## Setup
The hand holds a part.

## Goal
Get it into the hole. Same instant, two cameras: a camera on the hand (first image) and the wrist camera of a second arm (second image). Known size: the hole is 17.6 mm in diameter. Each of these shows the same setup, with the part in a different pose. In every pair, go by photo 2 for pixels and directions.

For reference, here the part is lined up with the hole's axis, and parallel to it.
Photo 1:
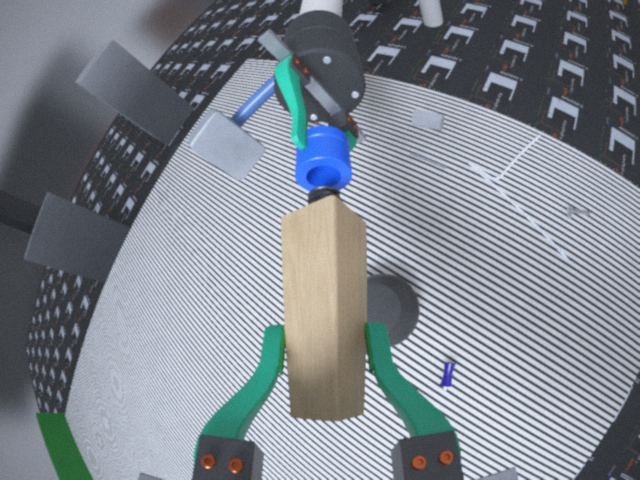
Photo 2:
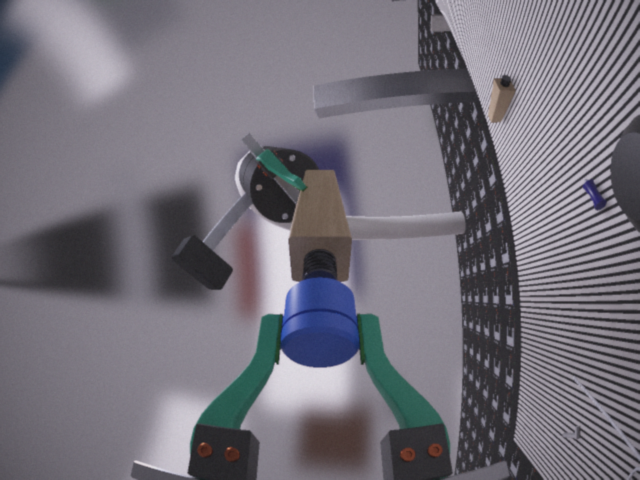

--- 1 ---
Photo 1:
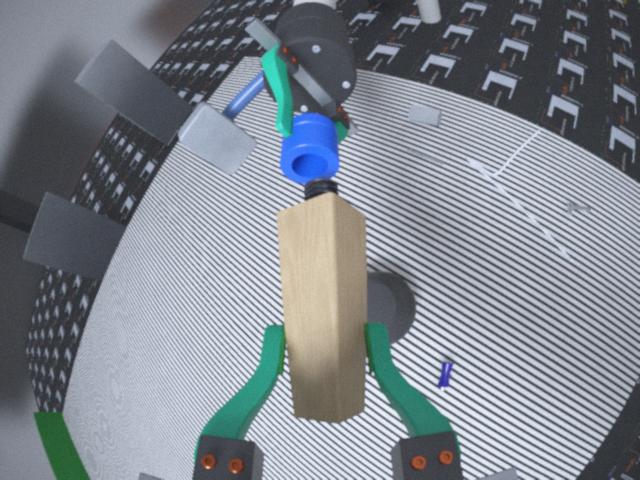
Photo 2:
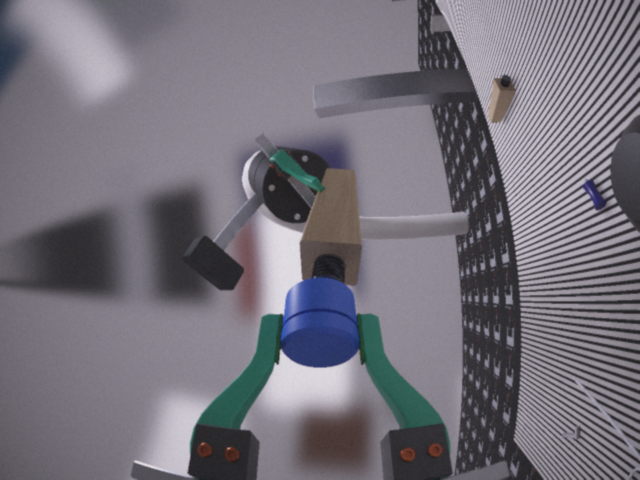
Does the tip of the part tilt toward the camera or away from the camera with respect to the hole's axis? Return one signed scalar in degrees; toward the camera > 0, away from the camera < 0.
-3
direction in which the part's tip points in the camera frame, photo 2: [-0.12, 0.65, -0.75]

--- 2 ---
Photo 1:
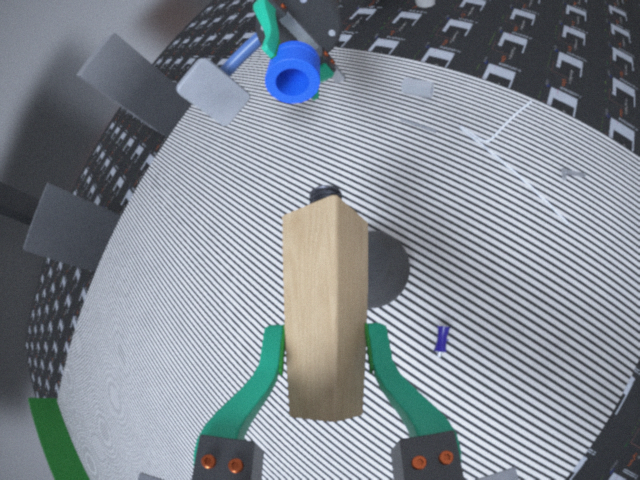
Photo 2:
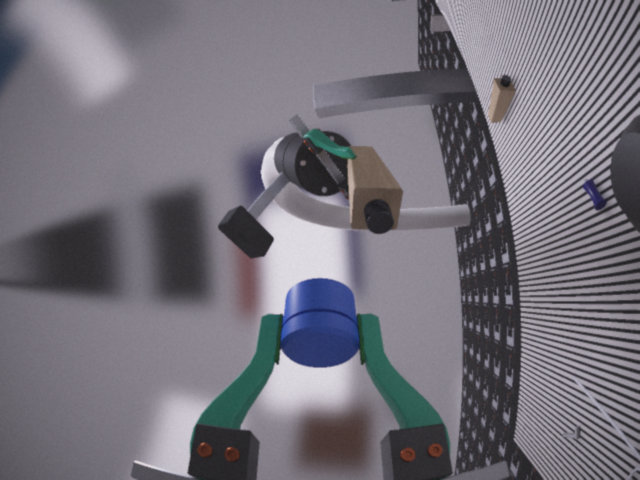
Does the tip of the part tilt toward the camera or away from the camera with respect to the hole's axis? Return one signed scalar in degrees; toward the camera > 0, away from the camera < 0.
0
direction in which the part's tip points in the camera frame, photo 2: [0.00, 0.62, -0.79]

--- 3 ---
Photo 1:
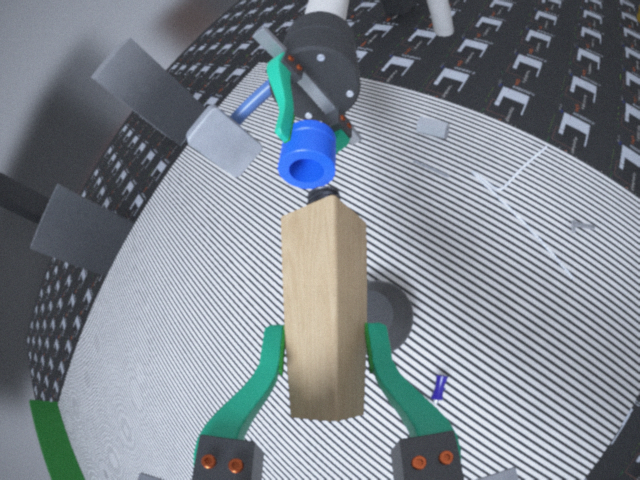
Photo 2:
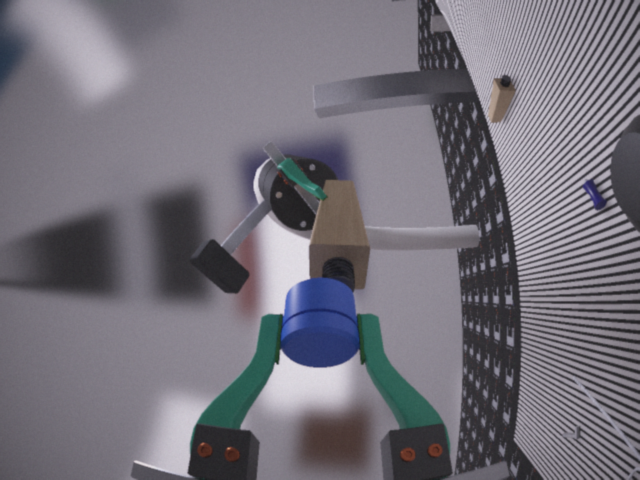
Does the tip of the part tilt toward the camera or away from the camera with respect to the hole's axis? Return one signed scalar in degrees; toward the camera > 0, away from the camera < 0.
2
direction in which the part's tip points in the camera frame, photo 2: [-0.06, 0.58, -0.81]

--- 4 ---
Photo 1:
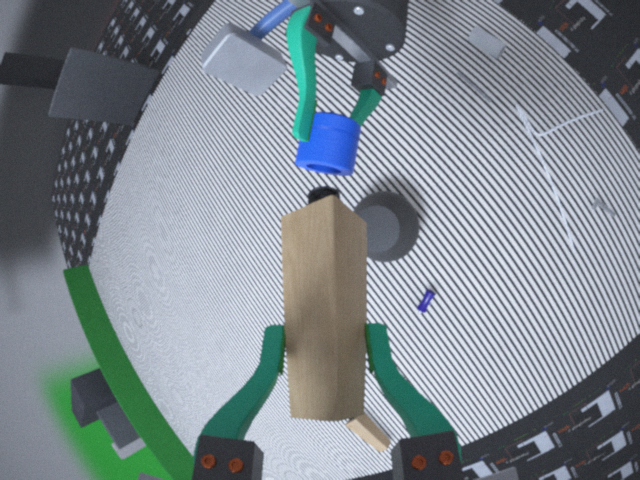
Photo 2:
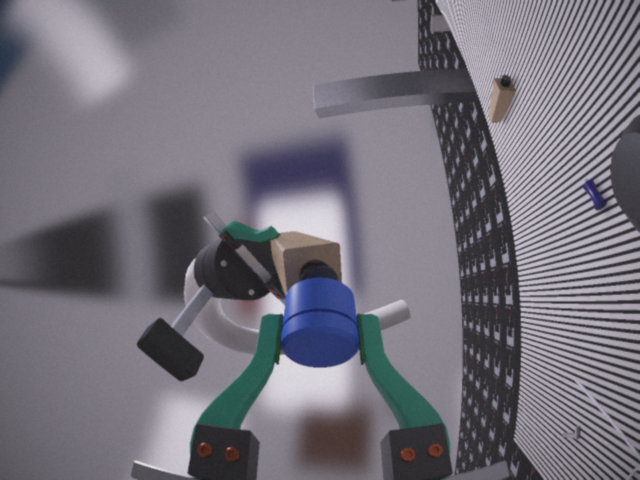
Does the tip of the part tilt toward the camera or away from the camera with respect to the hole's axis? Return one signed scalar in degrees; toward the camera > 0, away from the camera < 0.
28
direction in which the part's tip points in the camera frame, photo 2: [0.29, 0.16, -0.94]

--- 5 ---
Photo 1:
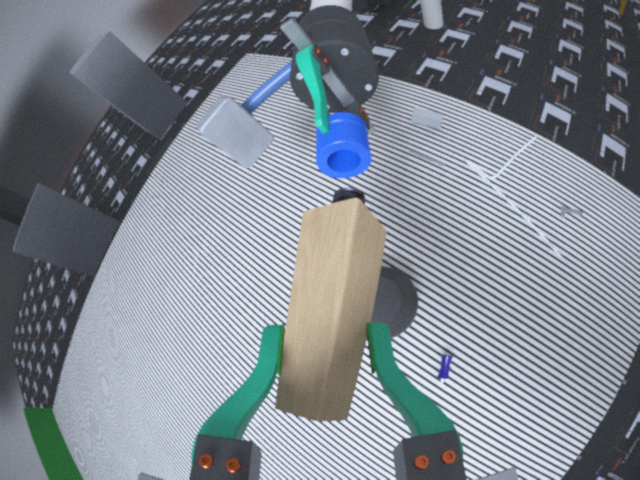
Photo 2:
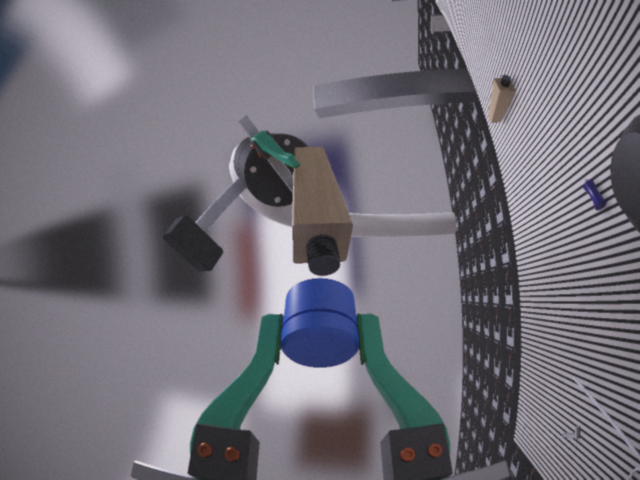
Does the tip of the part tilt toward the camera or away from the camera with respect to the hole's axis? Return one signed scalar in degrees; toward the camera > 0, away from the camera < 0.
-9
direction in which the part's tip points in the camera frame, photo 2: [0.11, 0.72, -0.68]
